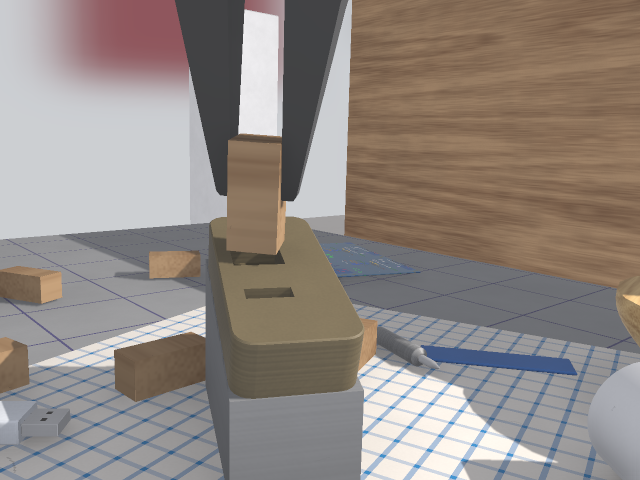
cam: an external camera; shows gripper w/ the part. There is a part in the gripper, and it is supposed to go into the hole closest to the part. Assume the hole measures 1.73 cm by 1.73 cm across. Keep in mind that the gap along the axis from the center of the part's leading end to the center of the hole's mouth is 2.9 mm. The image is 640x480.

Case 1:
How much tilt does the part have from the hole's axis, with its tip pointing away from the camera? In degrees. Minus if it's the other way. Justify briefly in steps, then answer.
If it were straight, the part would be seen about 64° from end-on
It's seen about 71° from end-on
Its back end leans 71 - 64 = 7° further from the camera, so its tip points nearer to the camera
=> -7

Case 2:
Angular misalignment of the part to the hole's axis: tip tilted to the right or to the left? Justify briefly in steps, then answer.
Tip at [256, 245]
30 mm back along its center line: [259, 158]
If it were straight, that would be at [261, 161]
The difference has a component of 2.9 px to the left
At about 3.11 px/mm, that's 2.9 / 3.11 = 0.9 mm
Its back end leans asin(0.9 / 30) = 2° that way, so its tip points to the right
=> right

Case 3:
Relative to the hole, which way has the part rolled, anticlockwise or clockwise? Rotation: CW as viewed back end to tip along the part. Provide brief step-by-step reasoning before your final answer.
Across its tip, its midline runs from [232, 243] to [280, 247]
Matched to the hole, that would run from [232, 245] to [280, 244]
So it's rolled about 21° clockwise
=> clockwise

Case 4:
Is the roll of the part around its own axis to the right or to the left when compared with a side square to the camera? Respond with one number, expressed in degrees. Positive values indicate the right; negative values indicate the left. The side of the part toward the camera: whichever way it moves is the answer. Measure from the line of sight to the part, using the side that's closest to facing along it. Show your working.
Across its tip, its midline runs from [232, 243] to [280, 247]
Square to the camera, that would run from [231, 244] to [280, 245]
So it's rolled about 12° to the left
=> -12
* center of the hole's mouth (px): [255, 252]
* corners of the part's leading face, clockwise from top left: [238, 235], [284, 240], [276, 255], [226, 250]
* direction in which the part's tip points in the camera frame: [-0.06, 0.95, 0.31]
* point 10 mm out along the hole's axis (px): [257, 226]
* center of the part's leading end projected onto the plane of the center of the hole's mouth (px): [256, 252]
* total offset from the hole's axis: 0.1 mm
